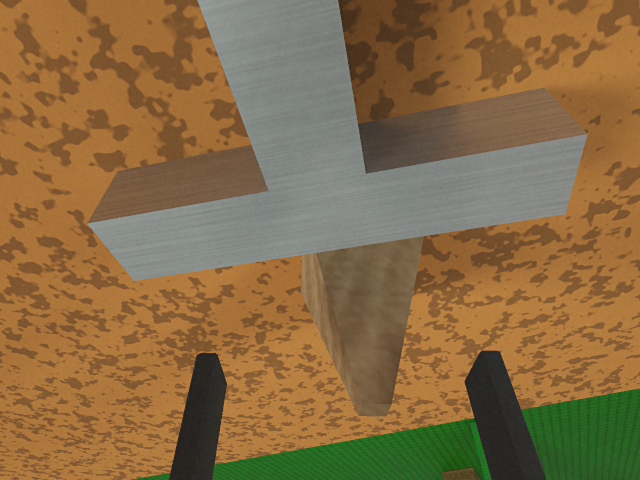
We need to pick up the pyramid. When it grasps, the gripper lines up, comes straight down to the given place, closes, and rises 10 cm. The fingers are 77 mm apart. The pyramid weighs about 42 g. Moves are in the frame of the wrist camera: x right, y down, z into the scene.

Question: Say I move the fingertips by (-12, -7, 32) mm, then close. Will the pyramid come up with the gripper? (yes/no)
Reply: yes

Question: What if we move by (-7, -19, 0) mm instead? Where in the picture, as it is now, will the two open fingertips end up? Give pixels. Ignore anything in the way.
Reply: (201, 305) and (449, 304)

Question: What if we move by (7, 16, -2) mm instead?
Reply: (245, 423) and (497, 421)

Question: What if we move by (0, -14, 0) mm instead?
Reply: (224, 320) and (472, 318)

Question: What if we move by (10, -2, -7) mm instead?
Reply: (250, 366) and (511, 363)

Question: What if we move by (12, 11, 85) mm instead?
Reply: (284, 338) and (433, 337)

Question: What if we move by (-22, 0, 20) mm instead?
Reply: (176, 349) and (389, 347)

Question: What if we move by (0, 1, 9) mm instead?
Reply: (229, 360) and (461, 358)
